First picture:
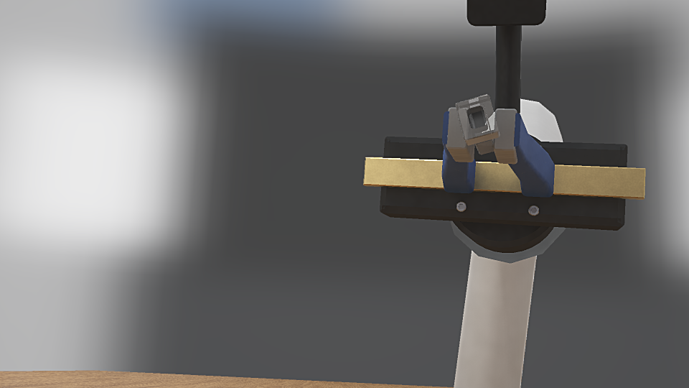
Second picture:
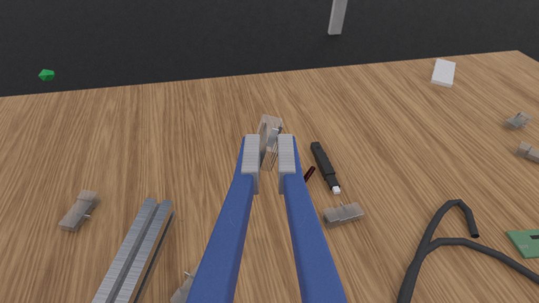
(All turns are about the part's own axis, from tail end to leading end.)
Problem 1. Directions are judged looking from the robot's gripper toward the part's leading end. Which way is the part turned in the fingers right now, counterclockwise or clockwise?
Clockwise

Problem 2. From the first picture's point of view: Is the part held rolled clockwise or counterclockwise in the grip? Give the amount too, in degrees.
17° counterclockwise

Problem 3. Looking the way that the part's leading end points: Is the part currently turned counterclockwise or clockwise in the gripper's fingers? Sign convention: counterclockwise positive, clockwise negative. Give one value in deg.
-17

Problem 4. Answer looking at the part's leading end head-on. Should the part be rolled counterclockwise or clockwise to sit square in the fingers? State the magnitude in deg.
17° clockwise
